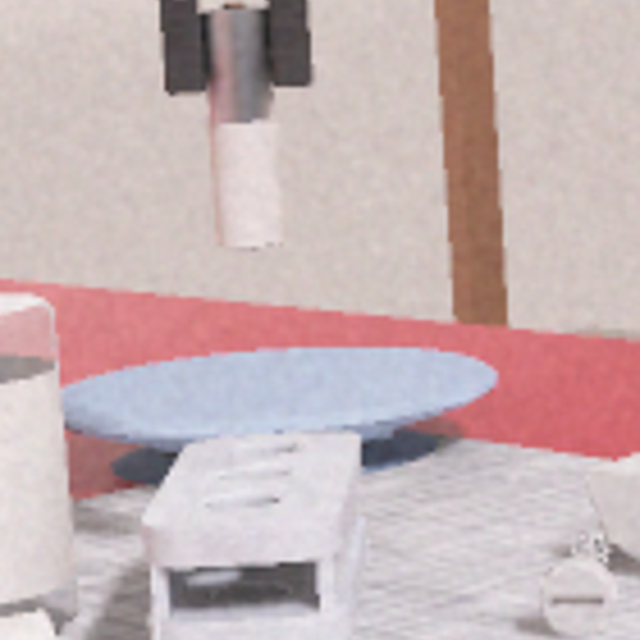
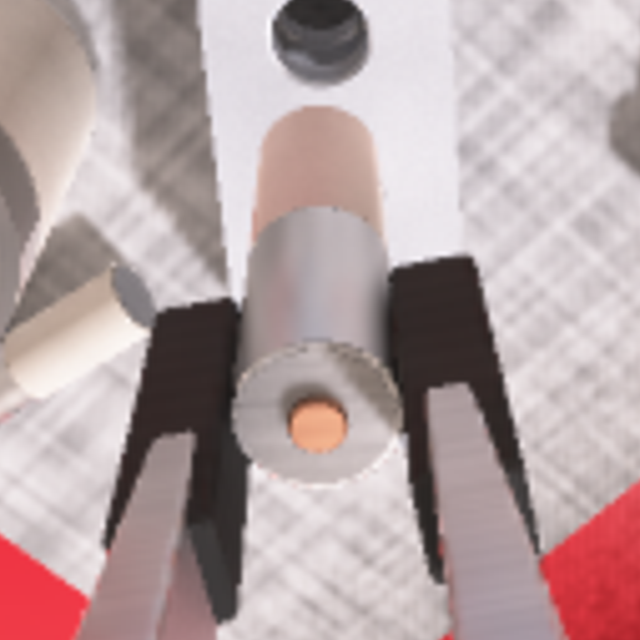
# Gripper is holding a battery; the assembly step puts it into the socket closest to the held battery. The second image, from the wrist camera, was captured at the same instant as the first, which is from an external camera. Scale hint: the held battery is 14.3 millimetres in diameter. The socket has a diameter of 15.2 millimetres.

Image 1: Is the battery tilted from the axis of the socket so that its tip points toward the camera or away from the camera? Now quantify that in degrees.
0°
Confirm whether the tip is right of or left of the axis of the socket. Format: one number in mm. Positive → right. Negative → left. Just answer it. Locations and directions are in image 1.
0
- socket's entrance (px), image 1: [265, 448]
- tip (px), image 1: [250, 245]
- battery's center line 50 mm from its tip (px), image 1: [233, 9]
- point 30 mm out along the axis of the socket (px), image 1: [255, 310]
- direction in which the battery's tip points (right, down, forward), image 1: [0.06, 0.99, 0.14]
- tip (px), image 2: [318, 158]
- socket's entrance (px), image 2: [319, 37]
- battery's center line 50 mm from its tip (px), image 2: [318, 418]
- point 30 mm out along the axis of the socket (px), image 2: [319, 113]
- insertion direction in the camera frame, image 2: [0.00, -0.32, 0.95]
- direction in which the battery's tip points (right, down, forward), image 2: [0.00, -0.32, 0.95]
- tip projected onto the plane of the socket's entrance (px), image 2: [319, 37]
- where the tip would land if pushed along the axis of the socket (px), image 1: [264, 448]
